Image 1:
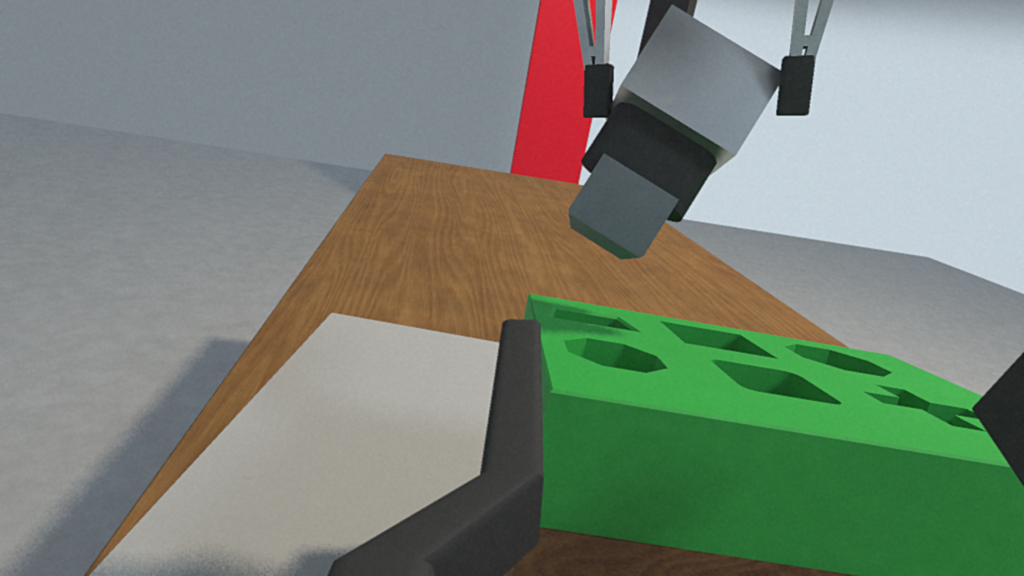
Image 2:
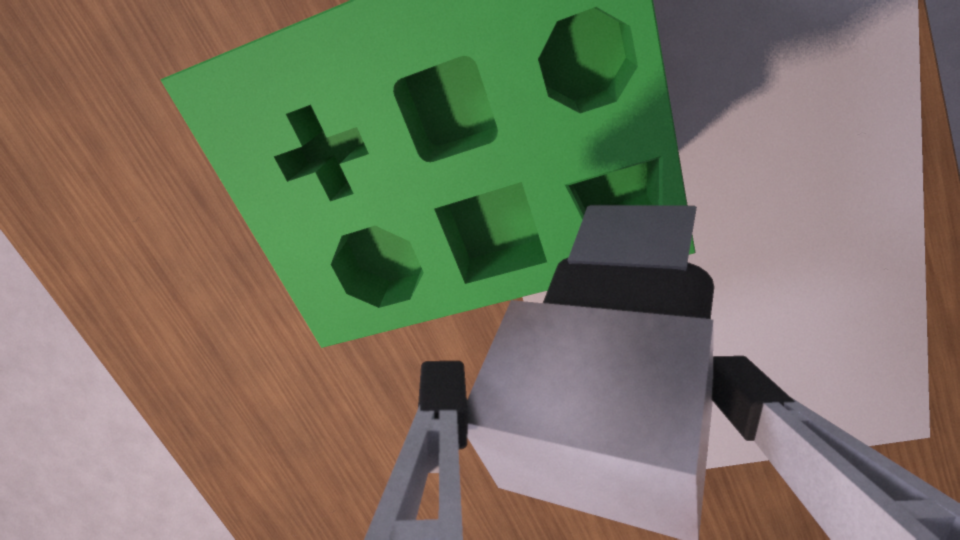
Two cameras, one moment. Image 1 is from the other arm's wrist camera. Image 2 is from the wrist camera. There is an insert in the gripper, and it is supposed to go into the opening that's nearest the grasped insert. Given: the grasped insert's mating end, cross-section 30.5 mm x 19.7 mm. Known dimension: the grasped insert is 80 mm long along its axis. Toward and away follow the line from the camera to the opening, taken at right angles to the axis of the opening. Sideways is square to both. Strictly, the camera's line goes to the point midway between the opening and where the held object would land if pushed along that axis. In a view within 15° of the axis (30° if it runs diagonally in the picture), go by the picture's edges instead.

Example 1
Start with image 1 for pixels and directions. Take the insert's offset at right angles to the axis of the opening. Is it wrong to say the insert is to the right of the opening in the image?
Yes
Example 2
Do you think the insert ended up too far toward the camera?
Yes
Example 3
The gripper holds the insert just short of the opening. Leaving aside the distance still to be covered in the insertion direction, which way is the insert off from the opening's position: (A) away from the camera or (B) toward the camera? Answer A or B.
B
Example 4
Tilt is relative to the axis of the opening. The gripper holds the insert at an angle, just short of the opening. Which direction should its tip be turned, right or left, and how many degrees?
Right, 20 degrees
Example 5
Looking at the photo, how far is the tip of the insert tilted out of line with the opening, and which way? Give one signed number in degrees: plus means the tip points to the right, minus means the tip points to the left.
-20°
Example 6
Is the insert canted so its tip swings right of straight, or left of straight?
Left
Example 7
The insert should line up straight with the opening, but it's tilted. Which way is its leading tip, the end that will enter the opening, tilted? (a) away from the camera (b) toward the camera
b
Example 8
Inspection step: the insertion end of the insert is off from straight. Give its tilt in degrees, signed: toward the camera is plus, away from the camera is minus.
17°
